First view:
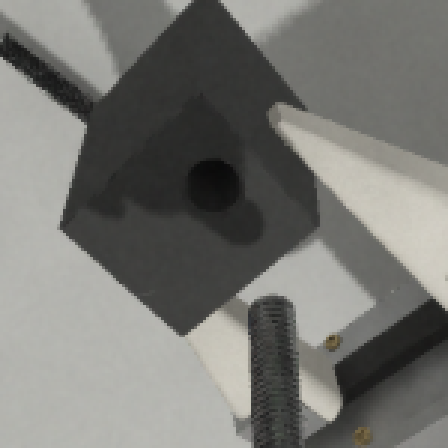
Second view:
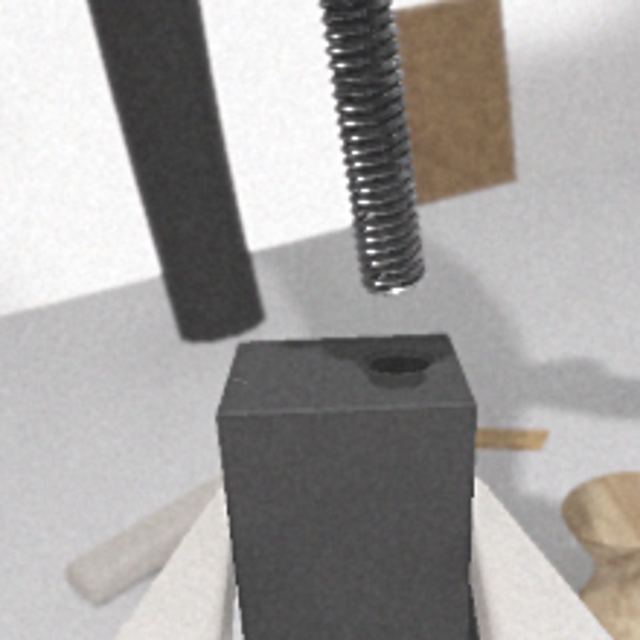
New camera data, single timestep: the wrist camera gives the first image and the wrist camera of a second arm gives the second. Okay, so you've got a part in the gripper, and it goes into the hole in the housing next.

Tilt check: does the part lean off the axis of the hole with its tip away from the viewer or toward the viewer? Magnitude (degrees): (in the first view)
12° toward
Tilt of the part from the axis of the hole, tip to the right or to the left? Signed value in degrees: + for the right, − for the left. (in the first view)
-1
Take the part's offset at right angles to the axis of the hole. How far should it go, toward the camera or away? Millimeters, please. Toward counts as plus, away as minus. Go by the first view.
+12.7 mm
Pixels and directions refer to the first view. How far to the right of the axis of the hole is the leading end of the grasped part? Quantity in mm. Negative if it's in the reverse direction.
+9.6
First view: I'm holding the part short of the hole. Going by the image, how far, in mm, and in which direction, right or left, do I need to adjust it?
9.6 mm, left
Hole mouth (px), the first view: (213, 189)
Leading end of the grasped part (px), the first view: (271, 310)
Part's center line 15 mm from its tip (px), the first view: (275, 382)
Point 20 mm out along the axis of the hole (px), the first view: (210, 253)
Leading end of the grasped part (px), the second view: (393, 282)
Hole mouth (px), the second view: (398, 360)
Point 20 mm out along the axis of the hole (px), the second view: (397, 216)
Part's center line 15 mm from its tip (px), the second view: (376, 151)
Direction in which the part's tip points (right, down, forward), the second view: [0.16, 0.76, 0.63]
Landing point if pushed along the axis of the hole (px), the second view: (394, 402)
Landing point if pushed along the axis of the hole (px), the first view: (269, 261)
